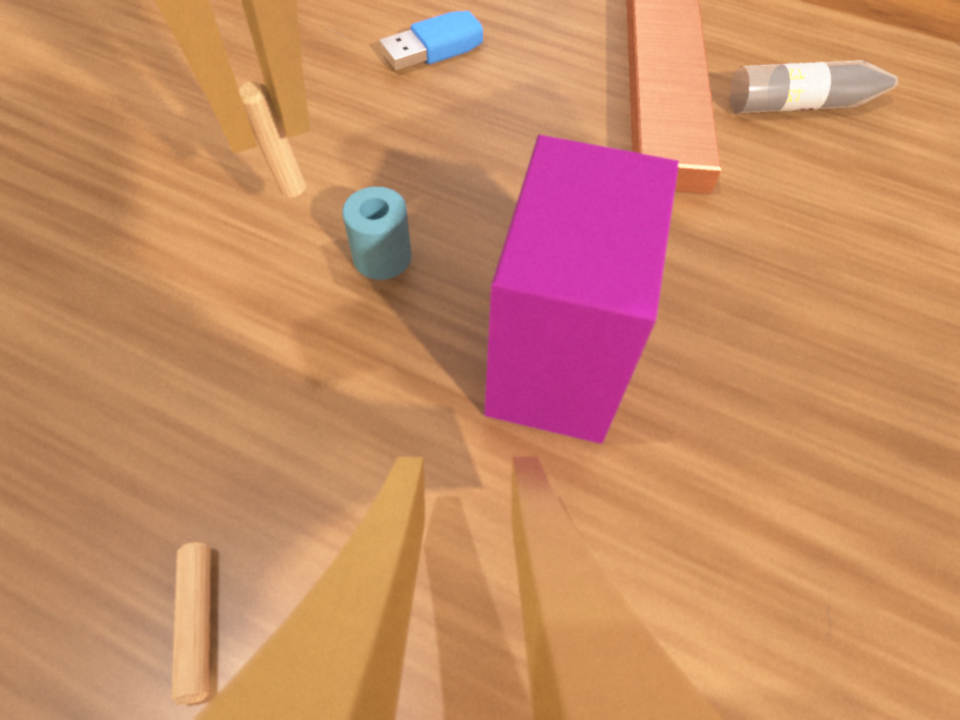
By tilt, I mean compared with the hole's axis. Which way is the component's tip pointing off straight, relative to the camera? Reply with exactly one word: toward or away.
away

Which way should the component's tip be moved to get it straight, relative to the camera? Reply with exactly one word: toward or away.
toward

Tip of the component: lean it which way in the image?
Left

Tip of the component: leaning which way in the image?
Right

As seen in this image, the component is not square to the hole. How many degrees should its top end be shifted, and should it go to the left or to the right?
5 degrees, to the right

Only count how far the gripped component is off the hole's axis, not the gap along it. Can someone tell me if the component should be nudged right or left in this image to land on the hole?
It should be nudged right.
